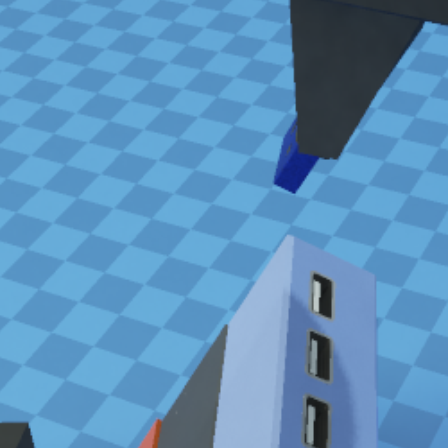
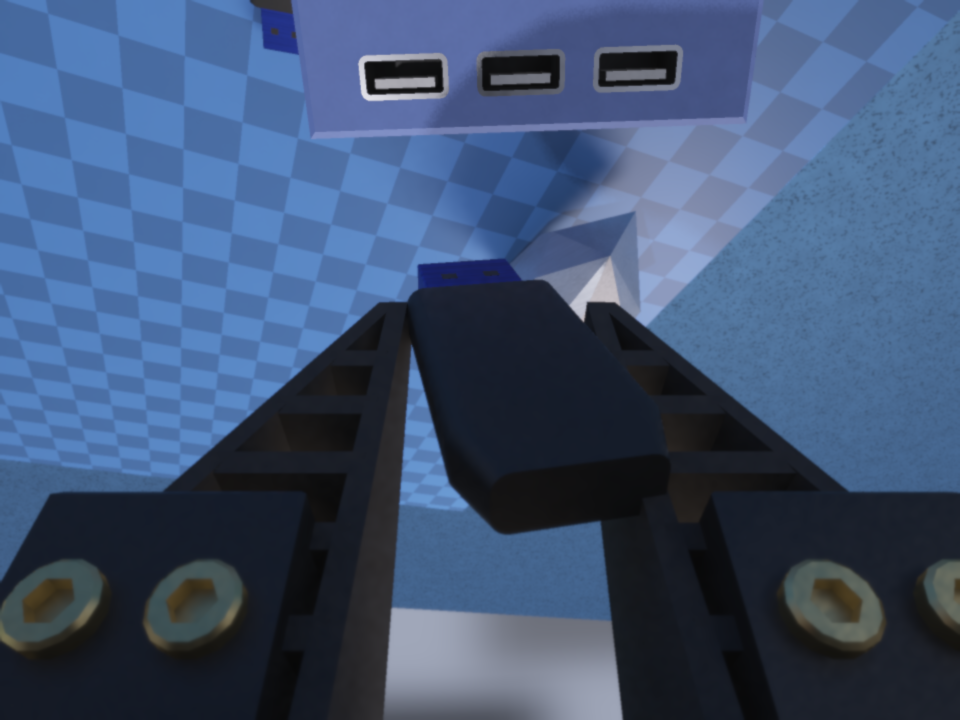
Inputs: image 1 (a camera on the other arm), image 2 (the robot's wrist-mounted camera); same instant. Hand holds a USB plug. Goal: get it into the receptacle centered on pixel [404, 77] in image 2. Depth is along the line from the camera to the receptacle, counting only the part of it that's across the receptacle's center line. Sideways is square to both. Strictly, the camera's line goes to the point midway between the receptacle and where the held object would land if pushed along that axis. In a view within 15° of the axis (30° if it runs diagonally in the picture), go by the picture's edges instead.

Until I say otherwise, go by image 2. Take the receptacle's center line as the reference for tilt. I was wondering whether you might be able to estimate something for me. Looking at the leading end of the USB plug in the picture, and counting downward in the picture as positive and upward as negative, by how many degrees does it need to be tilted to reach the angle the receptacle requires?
+2°

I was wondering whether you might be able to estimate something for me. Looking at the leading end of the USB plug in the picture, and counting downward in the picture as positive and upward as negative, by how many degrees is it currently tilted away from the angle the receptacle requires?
-2°

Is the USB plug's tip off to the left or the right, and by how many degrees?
The left, 11°

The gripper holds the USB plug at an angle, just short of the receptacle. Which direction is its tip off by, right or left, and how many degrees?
Left, 11 degrees

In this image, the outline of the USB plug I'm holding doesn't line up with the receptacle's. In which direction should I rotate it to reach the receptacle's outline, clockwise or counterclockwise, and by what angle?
Counterclockwise, 2°.

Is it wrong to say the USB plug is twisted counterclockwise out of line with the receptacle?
Yes

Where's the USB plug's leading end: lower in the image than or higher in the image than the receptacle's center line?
lower

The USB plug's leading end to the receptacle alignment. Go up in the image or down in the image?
up

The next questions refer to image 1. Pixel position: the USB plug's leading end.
[288, 166]

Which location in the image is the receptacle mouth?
[322, 295]

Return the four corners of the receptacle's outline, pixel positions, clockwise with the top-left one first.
[313, 272], [332, 281], [331, 319], [311, 310]

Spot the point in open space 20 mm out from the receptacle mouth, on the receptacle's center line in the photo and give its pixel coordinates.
[370, 230]

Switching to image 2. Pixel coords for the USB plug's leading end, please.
[462, 276]

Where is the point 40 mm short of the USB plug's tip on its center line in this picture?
[554, 444]

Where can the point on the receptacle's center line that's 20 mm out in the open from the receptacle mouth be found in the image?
[390, 82]

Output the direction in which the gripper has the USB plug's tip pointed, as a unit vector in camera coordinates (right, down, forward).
[-0.21, -0.45, 0.87]

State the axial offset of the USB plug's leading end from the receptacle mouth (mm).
30 mm

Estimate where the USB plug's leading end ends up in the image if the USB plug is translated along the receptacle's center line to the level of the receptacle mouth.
[463, 223]

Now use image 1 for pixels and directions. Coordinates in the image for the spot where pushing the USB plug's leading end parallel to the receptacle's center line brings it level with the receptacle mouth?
[220, 277]

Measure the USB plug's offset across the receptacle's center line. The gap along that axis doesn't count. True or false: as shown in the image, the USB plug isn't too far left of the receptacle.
False
